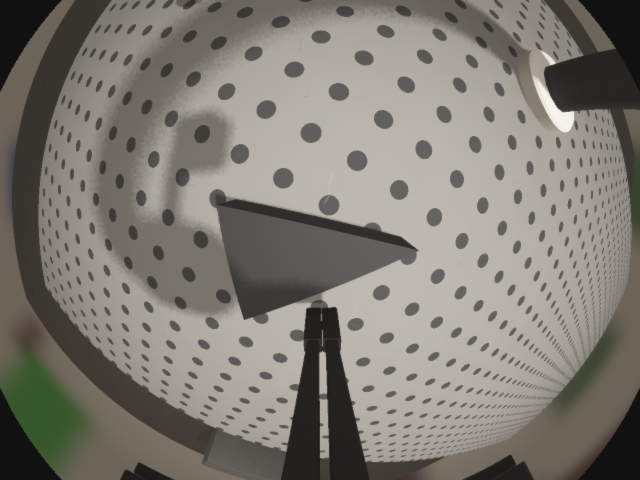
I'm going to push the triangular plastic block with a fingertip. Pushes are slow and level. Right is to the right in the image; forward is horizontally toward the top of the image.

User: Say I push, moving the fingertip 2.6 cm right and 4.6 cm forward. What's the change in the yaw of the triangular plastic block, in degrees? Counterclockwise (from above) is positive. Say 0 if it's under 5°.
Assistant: 19

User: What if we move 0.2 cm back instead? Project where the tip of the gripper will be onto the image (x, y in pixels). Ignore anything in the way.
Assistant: [321, 316]

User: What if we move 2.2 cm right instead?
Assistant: [354, 313]
